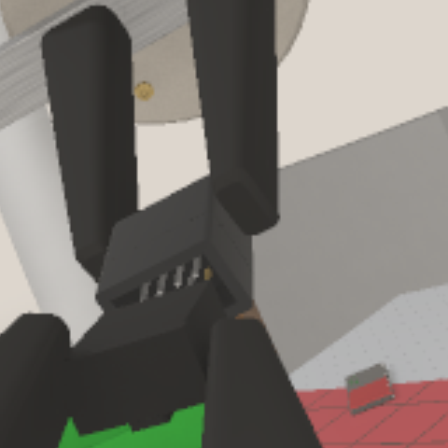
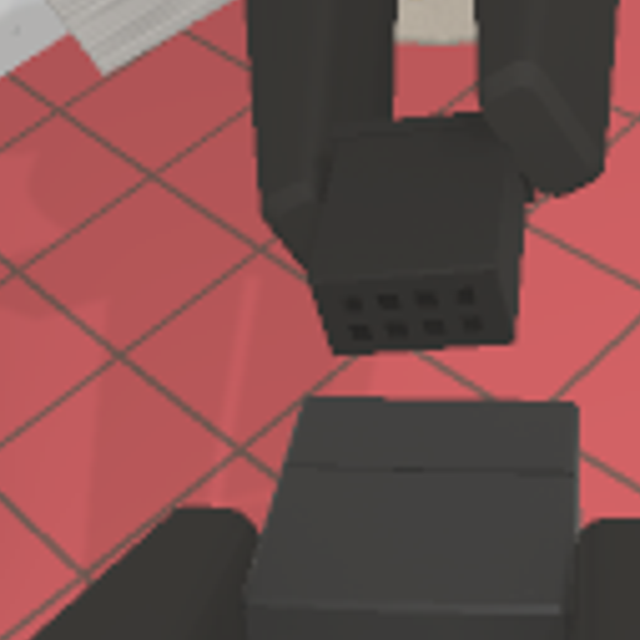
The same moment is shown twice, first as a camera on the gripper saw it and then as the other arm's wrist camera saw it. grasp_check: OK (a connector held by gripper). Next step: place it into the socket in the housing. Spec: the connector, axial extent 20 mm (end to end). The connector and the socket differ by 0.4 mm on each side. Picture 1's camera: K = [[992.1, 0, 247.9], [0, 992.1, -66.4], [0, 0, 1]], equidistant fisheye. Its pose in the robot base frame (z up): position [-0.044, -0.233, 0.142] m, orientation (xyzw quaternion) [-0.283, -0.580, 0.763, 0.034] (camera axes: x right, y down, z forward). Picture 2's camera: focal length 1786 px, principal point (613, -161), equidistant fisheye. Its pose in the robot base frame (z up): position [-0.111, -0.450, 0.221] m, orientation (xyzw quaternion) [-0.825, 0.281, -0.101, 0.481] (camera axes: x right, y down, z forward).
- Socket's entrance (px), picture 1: (173, 302)
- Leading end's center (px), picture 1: (169, 325)
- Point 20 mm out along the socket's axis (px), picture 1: (163, 381)
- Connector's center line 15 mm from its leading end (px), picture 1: (141, 367)
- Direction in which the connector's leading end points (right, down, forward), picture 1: [0.14, 0.05, 0.99]
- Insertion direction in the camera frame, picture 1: [0.00, -0.16, 0.99]
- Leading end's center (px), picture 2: (411, 314)
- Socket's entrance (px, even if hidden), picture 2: (442, 477)
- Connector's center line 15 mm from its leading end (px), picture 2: (430, 193)
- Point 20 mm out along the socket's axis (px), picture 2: (463, 342)
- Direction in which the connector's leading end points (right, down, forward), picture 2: [-0.02, 0.47, -0.88]
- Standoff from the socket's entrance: 15.8 mm
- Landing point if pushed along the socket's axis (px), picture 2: (388, 419)
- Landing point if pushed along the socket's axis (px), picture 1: (177, 266)

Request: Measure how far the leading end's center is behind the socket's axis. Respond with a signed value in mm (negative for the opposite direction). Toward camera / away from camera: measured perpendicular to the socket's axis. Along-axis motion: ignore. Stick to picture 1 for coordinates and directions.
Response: -6.0

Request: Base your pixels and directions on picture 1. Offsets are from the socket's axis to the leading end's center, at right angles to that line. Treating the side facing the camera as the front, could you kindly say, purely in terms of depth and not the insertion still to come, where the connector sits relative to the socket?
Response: In front of it

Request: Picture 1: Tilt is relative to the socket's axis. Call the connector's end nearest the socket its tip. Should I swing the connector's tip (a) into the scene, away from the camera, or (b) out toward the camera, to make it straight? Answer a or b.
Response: b

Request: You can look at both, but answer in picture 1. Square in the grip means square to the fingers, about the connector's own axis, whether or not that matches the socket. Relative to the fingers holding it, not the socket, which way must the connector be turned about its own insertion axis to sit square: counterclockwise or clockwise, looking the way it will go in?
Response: Clockwise

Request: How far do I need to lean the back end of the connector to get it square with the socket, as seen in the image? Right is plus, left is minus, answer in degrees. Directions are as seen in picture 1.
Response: 10°

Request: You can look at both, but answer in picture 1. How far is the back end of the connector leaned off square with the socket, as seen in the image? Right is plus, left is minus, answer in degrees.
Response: -10°

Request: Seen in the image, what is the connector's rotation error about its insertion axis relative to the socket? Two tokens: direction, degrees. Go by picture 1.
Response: clockwise 8

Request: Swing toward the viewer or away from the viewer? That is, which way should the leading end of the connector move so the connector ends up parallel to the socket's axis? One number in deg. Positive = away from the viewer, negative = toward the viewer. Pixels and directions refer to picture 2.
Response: -15

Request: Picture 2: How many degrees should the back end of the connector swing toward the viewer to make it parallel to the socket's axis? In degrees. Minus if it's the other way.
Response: -15
